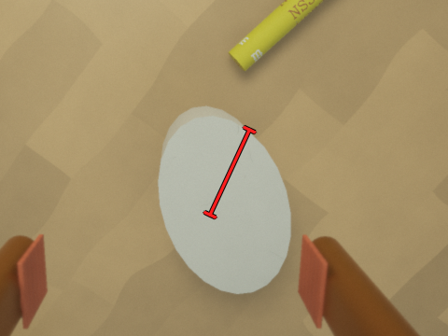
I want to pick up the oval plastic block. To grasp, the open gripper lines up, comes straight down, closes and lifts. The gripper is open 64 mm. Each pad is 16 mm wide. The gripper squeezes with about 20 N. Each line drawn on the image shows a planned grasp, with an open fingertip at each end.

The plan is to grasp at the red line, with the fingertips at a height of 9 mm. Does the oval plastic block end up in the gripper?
No
